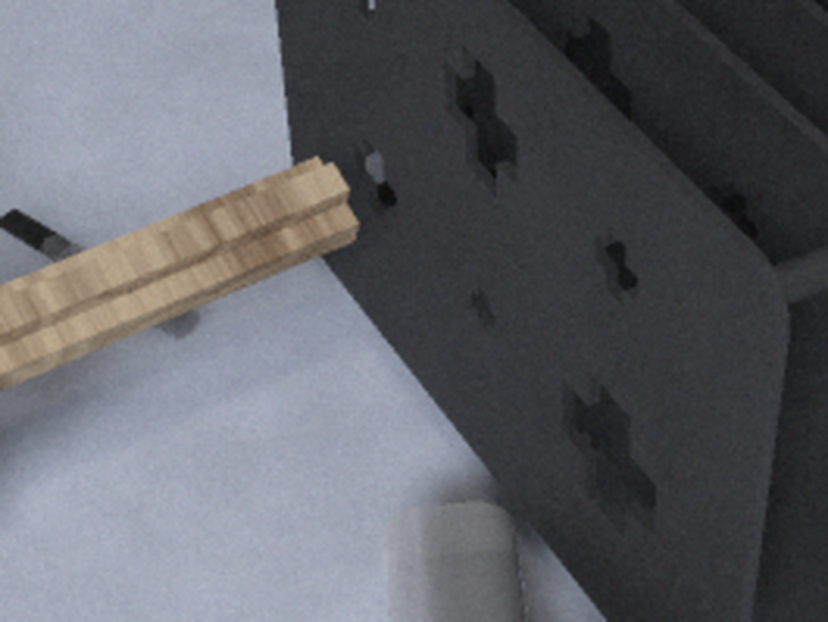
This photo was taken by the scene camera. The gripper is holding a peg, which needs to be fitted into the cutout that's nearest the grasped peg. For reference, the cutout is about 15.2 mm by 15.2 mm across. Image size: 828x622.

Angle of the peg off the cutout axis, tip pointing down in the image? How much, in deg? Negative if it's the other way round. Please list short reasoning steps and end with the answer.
Tip at [336, 198]
50 mm back along its center line: [70, 309]
If it were straight, that would be at [65, 300]
The difference has a component of 9.3 px down in the image
At about 6.18 px/mm, that's 9.3 / 6.18 = 1.5 mm
Its tail end leans asin(1.5 / 50) = 2° that way, so its tip points up in the image
So: -2
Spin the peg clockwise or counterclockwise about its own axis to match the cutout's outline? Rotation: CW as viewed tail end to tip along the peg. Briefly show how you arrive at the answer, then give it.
Across its tip, its midline runs from [316, 165] to [356, 232]
Matched to the cutout, that would run from [315, 176] to [357, 221]
So it's rolled about 21° clockwise
So: Counterclockwise
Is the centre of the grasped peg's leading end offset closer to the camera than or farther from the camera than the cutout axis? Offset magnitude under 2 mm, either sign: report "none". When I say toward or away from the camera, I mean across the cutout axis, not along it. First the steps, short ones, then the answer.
Tip at [336, 198], cutout at [375, 182]
Gap along the axis ≈ 5.6 mm
Pushed straight in, it lands at [365, 187]
Its miss has a component of 11.5 px farther from the camera
Scale that way ≈ 1.93 px/mm
Offset = 11.5 / 1.93 = 6.0 mm
So: Farther
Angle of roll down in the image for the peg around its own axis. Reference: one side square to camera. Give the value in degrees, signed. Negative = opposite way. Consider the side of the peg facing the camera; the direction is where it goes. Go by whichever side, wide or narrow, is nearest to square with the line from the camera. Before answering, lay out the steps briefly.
Across its tip, its midline runs from [316, 165] to [356, 232]
Square to the camera, that would run from [320, 158] to [352, 238]
So it's rolled about 26° up in the image
So: -26
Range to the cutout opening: 35.4 cm
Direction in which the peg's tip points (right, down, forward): [0.86, -0.41, 0.30]
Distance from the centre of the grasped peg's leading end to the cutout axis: 6.0 mm
